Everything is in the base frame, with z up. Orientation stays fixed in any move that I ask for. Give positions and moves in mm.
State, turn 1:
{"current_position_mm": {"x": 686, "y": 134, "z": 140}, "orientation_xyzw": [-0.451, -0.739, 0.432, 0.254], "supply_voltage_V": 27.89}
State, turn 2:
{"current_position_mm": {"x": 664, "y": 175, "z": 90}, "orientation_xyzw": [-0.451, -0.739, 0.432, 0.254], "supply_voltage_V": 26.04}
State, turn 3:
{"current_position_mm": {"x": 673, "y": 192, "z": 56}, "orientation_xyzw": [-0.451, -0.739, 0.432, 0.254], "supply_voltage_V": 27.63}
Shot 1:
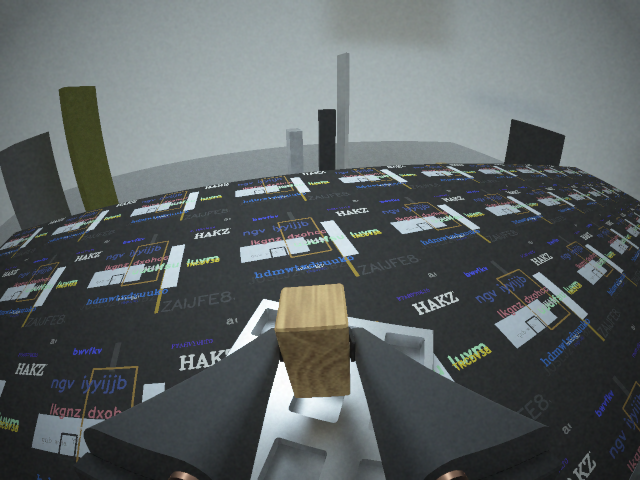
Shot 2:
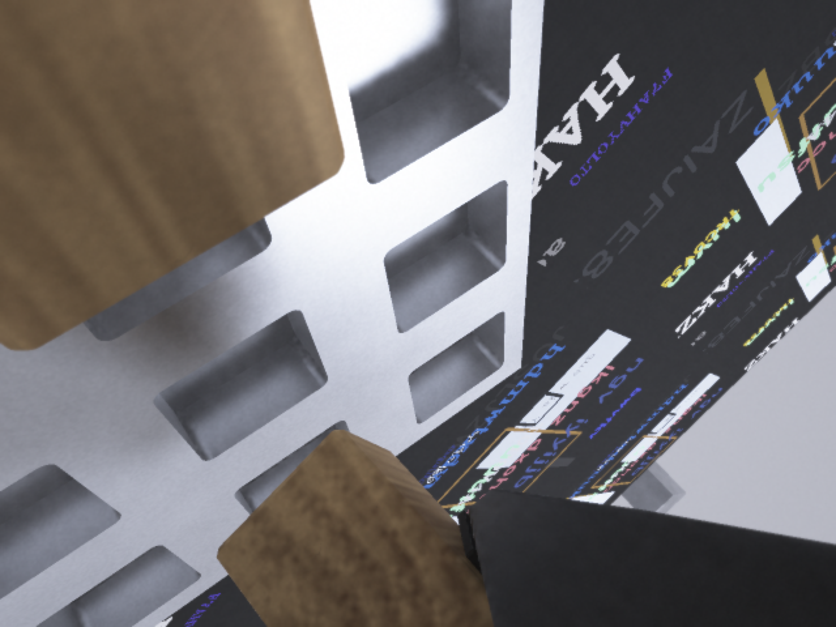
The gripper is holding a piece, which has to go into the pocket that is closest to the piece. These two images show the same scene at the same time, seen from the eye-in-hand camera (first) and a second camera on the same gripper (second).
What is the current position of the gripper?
{"x": 673, "y": 192, "z": 56}
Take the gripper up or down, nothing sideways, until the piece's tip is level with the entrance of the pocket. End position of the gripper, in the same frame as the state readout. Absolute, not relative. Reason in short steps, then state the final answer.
Now at {"x": 673, "y": 192, "z": 56}
Move by {"x": 0, "y": 0, "z": -22}
x: 673 + 0 = 673
y: 192 + 0 = 192
z: 56 - 22 = 34
Answer: {"x": 673, "y": 192, "z": 34}
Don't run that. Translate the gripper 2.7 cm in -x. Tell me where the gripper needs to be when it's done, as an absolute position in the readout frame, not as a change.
{"x": 646, "y": 192, "z": 56}
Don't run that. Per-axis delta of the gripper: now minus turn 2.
{"x": 9, "y": 17, "z": -34}
